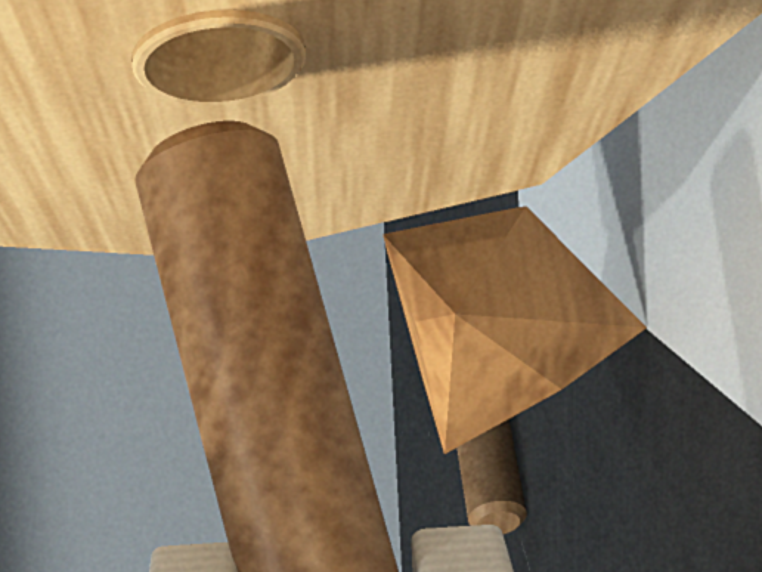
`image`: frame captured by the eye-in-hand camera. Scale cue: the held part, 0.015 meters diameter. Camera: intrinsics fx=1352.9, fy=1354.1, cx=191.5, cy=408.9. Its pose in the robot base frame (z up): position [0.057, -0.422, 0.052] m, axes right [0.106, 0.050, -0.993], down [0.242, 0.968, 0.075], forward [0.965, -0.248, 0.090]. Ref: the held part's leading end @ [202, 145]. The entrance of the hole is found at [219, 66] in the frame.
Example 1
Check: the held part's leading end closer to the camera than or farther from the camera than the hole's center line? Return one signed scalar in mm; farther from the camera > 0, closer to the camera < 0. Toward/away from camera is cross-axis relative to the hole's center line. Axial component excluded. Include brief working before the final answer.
Leading end at [202, 145], hole at [219, 66]
Gap along the axis ≈ 8.6 mm
Pushed straight in, it lands at [197, 68]
Its miss has a component of 0.5 px farther from the camera
Scale that way ≈ 4.8 px/mm
Offset = 0.5 / 4.8 = 0.1 mm
Answer: 0.1
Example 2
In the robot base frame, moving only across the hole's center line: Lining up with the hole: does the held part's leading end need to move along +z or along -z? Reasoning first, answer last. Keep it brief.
Move right ≈ 2.2 mm, along [0.07, 0.00, -1.00]
Move farther from the camera ≈ -0.1 mm, along [1.00, 0.00, 0.07]
z: 2.2 × -1.0 + -0.1 × 0.07 = -2.2 mm
Answer: -z
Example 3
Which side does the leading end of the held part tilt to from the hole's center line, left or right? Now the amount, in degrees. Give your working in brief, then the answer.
Leading end at [202, 145]
30 mm back along its center line: [278, 429]
If it were straight, that would be at [218, 434]
The difference has a component of 60.5 px right
At about 10.4 px/mm, that's 60.5 / 10.4 = 5.8 mm
Its rear end leans asin(5.8 / 30) = 11° that way, so its leading end points left
Answer: Left, 11 degrees
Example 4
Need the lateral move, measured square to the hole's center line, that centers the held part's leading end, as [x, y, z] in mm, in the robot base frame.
[0.0, 0.0, -2.2]
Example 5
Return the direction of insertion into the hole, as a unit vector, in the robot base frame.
[0.00, -1.00, 0.00]
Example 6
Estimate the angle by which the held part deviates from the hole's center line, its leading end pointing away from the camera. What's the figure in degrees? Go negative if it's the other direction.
-4
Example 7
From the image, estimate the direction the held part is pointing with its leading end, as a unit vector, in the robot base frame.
[-0.08, -0.98, 0.19]
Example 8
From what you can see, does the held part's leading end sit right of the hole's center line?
No
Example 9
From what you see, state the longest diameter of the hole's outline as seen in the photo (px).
150 px
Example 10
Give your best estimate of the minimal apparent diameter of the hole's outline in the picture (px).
74 px
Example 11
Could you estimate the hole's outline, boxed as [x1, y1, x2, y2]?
[144, 27, 293, 101]
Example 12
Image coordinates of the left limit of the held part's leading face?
[149, 158]
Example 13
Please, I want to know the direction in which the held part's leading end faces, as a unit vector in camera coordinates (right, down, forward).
[-0.25, -0.95, 0.19]
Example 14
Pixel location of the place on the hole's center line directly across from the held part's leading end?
[223, 143]
